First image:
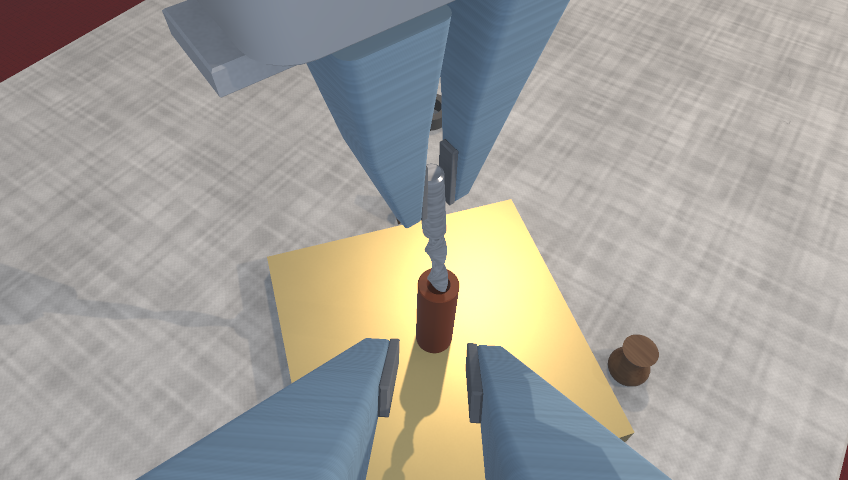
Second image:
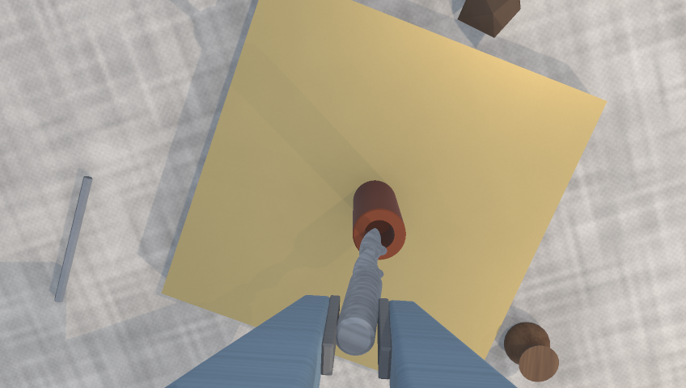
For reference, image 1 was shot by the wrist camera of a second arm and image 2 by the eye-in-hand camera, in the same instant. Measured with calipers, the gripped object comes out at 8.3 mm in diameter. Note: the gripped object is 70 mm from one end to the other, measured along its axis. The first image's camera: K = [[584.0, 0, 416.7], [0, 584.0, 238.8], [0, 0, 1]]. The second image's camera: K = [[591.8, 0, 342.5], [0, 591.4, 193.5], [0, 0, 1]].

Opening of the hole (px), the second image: (379, 234)
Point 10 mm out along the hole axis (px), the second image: (380, 244)
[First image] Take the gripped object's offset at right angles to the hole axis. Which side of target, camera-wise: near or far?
Near.
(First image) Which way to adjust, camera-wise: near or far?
Far.
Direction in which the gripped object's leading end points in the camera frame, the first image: [0.06, 0.55, 0.83]
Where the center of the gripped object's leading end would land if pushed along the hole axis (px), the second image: (374, 238)
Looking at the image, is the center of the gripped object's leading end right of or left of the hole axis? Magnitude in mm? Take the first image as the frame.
0 mm
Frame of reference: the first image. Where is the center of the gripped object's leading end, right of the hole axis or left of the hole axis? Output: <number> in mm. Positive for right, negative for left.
0
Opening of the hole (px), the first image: (438, 284)
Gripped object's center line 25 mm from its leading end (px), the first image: (435, 251)
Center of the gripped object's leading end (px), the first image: (438, 284)
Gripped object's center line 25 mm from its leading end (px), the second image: (369, 266)
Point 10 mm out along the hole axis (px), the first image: (439, 270)
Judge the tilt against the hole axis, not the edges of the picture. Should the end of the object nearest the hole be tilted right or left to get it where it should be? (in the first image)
left
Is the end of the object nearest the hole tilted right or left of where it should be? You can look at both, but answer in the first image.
right
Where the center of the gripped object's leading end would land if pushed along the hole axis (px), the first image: (437, 288)
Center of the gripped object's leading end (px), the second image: (375, 240)
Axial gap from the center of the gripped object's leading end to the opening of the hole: 2 mm
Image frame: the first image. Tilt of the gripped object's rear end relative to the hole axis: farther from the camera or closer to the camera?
Closer
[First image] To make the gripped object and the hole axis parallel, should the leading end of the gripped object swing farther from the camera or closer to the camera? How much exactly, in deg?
3° closer
